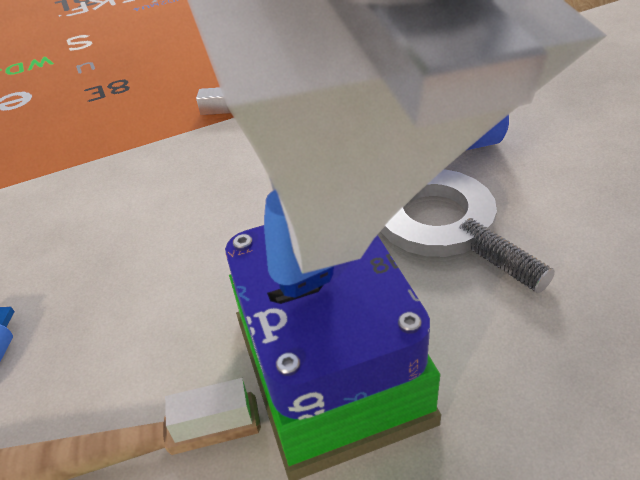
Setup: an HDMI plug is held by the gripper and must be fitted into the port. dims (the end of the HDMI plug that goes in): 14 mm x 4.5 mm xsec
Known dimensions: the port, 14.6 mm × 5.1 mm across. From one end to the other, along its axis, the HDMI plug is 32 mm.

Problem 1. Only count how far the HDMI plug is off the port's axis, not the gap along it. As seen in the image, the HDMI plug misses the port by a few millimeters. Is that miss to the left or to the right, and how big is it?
To the right, 3.2 mm
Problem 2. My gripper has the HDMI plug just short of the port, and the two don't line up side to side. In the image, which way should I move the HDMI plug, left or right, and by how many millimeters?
Left, 3.2 mm
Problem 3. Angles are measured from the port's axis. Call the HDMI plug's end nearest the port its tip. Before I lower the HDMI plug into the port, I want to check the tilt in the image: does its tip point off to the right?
No
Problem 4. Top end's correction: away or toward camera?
away
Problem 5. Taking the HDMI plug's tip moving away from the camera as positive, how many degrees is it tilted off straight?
6.6°
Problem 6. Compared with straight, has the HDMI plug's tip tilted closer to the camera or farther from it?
Farther from the camera.
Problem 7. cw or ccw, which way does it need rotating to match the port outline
cw
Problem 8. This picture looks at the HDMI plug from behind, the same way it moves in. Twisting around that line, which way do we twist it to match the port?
Clockwise.
